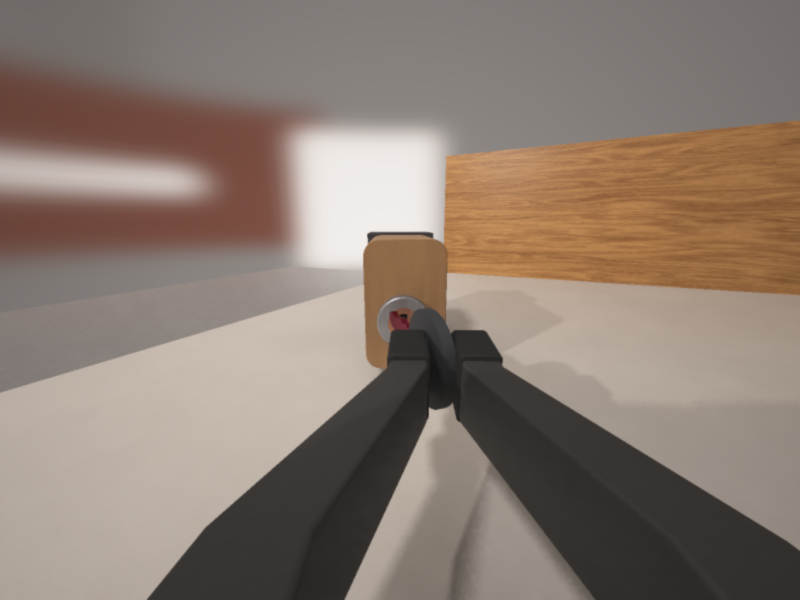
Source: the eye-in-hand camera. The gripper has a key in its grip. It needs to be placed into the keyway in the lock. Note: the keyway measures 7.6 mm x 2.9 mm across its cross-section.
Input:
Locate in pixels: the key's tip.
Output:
(392, 314)
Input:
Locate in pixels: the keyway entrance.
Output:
(403, 323)
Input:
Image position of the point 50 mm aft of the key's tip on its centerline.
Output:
(451, 381)
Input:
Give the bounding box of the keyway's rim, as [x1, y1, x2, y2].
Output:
[400, 314, 407, 332]
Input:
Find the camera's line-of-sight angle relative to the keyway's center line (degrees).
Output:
17 degrees
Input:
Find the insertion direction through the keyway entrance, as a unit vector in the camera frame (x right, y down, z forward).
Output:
[-0.03, -0.23, 0.97]
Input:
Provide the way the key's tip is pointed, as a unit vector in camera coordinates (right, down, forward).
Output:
[-0.30, -0.29, 0.91]
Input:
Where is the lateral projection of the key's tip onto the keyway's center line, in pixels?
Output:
(404, 328)
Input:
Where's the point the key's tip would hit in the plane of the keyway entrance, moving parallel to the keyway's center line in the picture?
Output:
(391, 309)
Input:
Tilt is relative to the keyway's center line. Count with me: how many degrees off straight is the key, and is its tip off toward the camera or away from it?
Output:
6 degrees, toward the camera.
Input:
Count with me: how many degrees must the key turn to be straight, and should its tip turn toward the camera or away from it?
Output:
6 degrees, away from the camera.
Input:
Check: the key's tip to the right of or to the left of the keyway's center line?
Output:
Left
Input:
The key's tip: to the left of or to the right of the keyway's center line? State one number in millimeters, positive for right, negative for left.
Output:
-4.1
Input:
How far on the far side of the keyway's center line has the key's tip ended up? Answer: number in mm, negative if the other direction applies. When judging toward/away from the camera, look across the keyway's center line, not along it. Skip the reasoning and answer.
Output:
-6.1
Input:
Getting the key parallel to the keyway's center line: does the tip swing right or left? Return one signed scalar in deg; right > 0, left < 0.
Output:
+15
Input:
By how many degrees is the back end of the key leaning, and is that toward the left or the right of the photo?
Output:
15°, toward the right.
